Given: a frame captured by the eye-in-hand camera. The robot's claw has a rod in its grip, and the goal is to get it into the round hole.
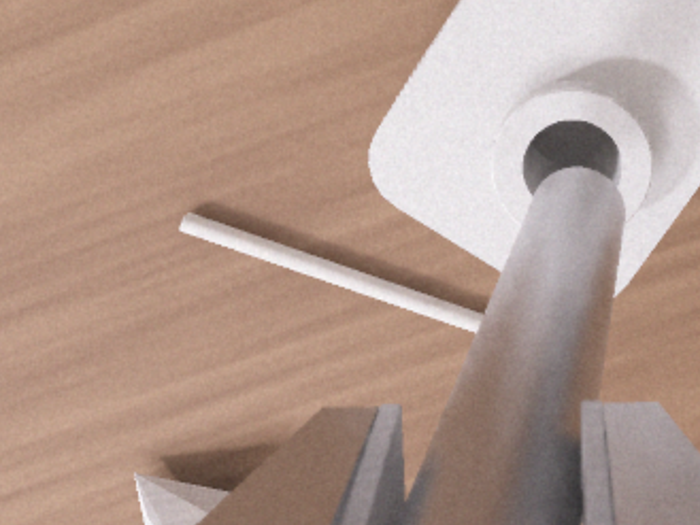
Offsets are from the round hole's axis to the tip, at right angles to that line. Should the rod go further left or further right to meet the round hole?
left
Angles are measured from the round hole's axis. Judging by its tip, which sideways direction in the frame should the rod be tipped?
Left
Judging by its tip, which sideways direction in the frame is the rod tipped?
Right
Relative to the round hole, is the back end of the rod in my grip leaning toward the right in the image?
No
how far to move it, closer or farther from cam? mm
closer, 1.9 mm
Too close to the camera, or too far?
Too far.
